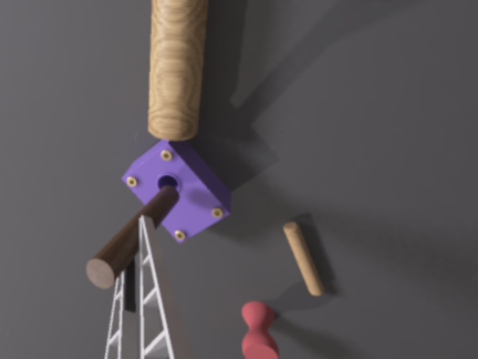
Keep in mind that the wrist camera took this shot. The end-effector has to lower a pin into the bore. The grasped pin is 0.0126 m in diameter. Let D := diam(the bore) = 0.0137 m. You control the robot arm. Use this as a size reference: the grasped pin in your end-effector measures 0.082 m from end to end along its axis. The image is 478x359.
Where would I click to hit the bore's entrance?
[168, 184]
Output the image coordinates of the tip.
[169, 195]
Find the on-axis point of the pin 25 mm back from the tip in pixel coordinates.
[154, 212]
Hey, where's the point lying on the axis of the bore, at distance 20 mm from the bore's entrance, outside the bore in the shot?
[161, 200]
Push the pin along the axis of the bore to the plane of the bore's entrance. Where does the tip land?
[172, 188]
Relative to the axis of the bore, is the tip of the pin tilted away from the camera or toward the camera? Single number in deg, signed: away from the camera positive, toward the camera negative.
2
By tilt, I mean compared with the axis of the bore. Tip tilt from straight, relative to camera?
2° away from the camera.
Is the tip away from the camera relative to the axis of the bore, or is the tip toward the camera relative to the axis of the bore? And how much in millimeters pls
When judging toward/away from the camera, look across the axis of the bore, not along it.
1.2 mm away
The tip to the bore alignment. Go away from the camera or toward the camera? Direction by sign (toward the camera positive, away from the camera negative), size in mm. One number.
1.2
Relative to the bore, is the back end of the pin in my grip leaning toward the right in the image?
No
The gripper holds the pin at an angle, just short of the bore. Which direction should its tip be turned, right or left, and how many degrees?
Left, 10 degrees
